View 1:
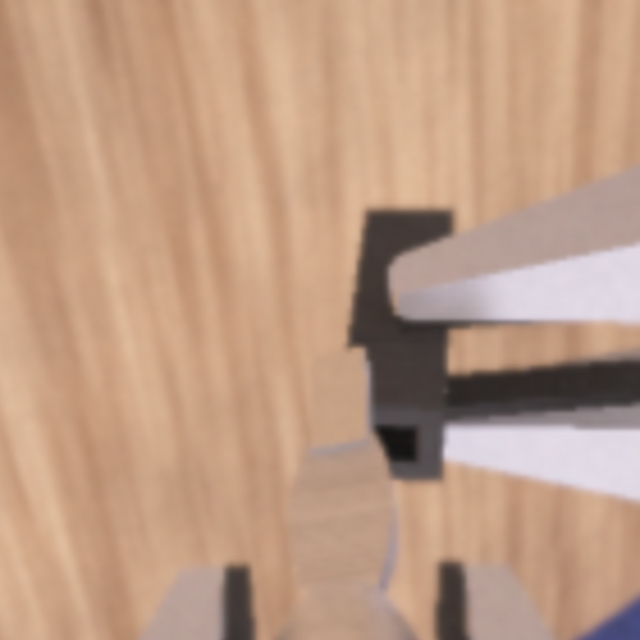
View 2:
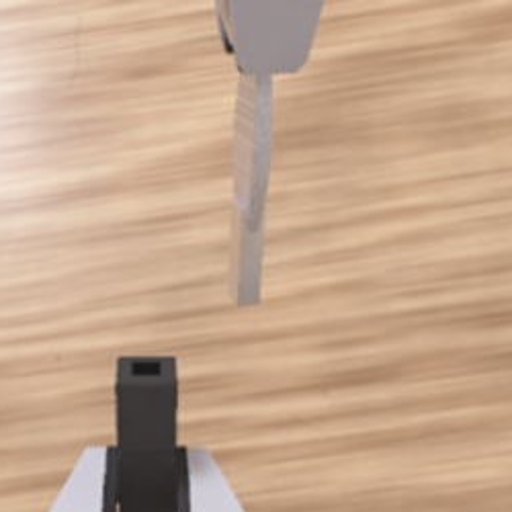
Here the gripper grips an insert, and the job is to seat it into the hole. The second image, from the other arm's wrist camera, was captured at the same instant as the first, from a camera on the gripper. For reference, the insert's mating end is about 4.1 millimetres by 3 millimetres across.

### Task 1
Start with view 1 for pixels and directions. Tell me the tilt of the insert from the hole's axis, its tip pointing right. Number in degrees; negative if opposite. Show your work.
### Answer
Tip at (341, 366)
20 mm back along its center line: (343, 531)
If it were straight, that would be at (319, 523)
The difference has a component of 24.8 px right
At about 14.6 px/mm, that's 24.8 / 14.6 = 1.7 mm
Its tail end leans asin(1.7 / 20) = 5° that way, so its tip points left
Answer: -5
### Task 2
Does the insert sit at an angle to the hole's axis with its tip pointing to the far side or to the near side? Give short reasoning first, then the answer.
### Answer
If it were straight, the insert would be seen about 32° from end-on
It's seen about 34° from end-on
Its tail end leans 34 - 32 = 2° to the far side, so its tip points to the near side
Answer: near side
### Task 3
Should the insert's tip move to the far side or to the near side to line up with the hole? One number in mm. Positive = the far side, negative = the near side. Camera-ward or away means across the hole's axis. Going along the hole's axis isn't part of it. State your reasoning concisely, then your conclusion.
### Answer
View 1: tip at (341, 366), hole at (391, 445)
View 2: tip at (243, 299), hole at (146, 368)
Let g be the gap along the axis, d the offset away from view 1's camera, and s the offset to the right in view 1
s ≈ -4.8 mm
In view 1 it looks -5.7 mm out along the axis: 0.57 g + 0.82 d + 0.03 s = -5.7
In view 2 it looks 8.8 mm out along the axis: 0.92 g + 0.04 d - 0.39 s = 8.8
Solving: g = 8.1 mm, d = -12.4 mm
Answer: 12.4
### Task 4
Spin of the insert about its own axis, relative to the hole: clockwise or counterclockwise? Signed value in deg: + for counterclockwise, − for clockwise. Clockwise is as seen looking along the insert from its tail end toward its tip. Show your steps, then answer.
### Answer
Across its tip, its midline runs from (315, 371) to (367, 361)
Matched to the hole, that would run from (314, 366) to (368, 366)
So it's rolled about 11° counterclockwise
Answer: 11
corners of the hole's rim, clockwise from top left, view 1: (364, 426), (418, 428), (417, 463), (364, 461)
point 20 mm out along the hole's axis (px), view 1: (377, 592)
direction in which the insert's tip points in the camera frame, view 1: [0.00, -0.71, 0.71]
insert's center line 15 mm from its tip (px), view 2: (249, 176)
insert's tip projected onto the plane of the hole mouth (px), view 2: (238, 357)
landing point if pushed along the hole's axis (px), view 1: (348, 314)
